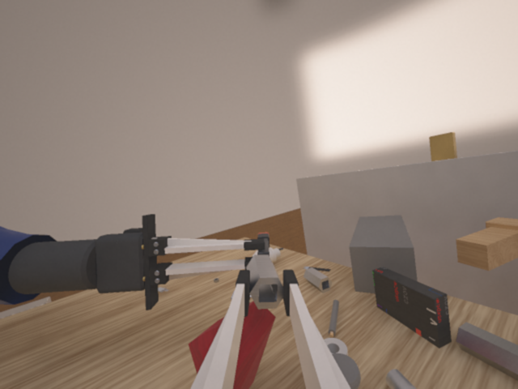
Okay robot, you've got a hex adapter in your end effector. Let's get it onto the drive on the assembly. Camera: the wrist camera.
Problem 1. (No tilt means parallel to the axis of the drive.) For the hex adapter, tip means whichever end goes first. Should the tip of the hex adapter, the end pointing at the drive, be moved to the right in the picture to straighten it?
Yes

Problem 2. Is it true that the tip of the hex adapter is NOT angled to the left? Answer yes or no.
no

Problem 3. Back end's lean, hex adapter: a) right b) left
a

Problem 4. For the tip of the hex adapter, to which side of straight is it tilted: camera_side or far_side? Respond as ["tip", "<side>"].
["tip", "camera_side"]

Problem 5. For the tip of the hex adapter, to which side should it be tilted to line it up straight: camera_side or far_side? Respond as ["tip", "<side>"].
["tip", "far_side"]

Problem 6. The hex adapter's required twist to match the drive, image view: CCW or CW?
CCW

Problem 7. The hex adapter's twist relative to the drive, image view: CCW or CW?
CW

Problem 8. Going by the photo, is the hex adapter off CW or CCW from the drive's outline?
It's off 5° CW.

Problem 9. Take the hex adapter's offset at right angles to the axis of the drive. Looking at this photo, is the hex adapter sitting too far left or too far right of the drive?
It's sitting too far left.

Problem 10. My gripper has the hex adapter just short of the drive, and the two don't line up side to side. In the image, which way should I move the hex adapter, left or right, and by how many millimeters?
Right, 2.8 mm

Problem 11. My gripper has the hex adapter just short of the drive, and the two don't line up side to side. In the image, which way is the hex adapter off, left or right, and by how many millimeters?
Left, 2.8 mm
